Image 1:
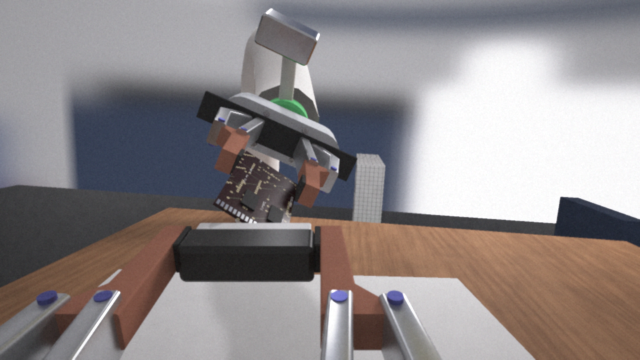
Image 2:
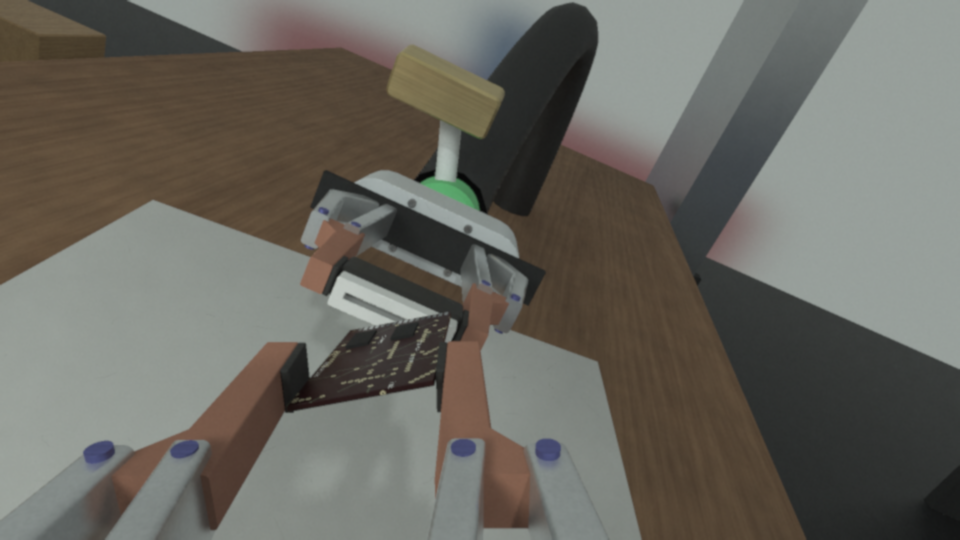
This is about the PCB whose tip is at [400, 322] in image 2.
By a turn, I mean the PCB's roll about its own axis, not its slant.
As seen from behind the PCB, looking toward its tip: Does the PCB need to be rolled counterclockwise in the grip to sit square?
no
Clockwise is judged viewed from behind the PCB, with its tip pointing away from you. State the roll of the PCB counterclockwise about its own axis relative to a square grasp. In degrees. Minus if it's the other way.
+11
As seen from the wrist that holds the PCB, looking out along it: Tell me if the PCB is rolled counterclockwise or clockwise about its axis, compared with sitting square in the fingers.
counterclockwise
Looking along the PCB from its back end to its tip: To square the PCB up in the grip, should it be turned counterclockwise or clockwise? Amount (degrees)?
11 deg clockwise
